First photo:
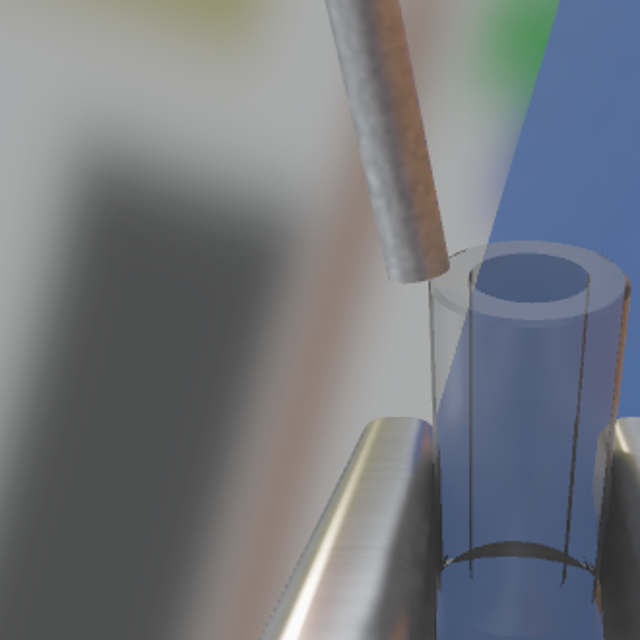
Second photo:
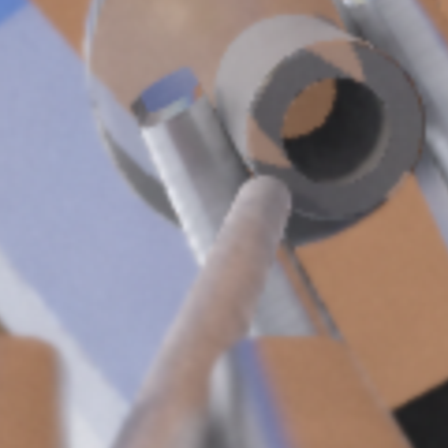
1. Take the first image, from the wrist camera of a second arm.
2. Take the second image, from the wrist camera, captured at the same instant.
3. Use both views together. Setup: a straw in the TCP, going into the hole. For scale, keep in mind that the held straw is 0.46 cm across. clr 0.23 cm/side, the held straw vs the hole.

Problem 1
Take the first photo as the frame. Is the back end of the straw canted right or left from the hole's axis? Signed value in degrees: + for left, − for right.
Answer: 10
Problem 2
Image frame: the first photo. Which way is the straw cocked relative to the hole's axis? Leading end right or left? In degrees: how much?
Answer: Right, 10°
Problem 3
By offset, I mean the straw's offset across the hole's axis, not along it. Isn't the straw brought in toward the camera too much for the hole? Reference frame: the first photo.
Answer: Yes
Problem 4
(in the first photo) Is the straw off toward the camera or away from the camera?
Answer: toward the camera
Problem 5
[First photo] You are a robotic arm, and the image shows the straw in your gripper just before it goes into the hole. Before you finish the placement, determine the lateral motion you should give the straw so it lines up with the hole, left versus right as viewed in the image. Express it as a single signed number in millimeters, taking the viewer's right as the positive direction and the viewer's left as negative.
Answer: +8 mm
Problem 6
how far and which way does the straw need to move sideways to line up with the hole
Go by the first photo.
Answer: 8 mm right
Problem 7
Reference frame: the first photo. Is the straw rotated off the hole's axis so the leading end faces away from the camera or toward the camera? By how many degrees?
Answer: Toward, 5°
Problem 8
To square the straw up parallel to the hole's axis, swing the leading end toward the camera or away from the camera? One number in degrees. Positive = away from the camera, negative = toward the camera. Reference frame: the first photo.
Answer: 5
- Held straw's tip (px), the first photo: (419, 271)
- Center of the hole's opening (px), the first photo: (529, 276)
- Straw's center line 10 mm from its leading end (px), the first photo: (389, 130)
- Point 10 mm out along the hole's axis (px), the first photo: (534, 141)
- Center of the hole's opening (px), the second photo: (336, 131)
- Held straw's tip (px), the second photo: (264, 202)
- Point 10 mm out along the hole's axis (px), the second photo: (355, 148)
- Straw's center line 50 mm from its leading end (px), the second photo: (198, 361)
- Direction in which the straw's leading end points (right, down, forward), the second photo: [0.19, -0.30, 0.93]
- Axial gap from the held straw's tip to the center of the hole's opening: 0.1 cm
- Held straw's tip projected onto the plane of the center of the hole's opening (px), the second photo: (262, 200)
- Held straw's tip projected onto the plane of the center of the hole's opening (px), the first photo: (420, 287)
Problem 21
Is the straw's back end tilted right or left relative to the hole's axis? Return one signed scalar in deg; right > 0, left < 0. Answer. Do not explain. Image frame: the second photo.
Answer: -11
